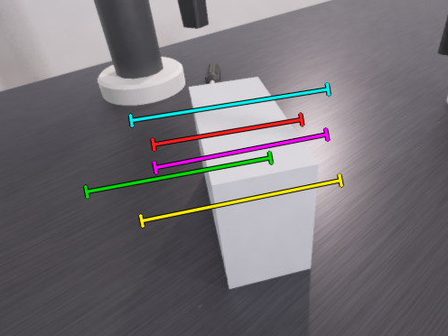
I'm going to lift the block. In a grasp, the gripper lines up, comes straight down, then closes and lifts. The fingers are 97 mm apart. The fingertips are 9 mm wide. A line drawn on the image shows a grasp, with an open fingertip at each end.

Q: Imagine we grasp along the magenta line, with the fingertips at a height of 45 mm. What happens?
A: It's held firmly, and lifts cleanly.
